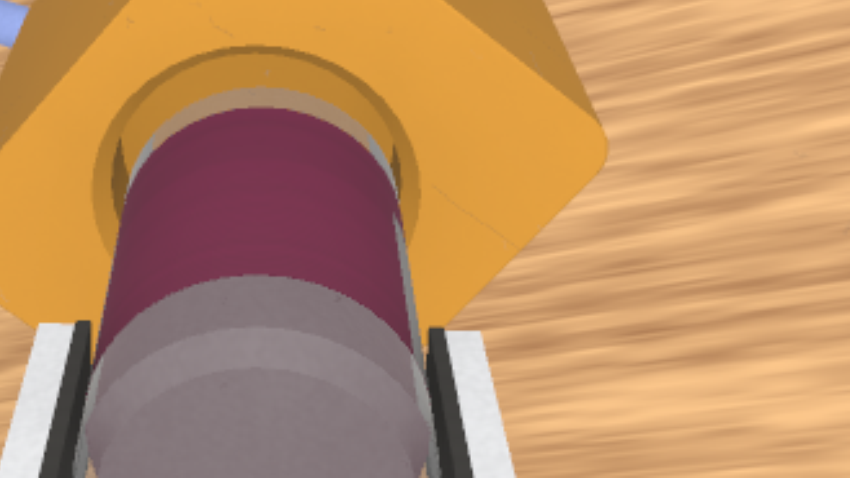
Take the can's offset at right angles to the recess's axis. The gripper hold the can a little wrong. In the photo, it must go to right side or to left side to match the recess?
Left side
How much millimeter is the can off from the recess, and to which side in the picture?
0.7 mm to the right
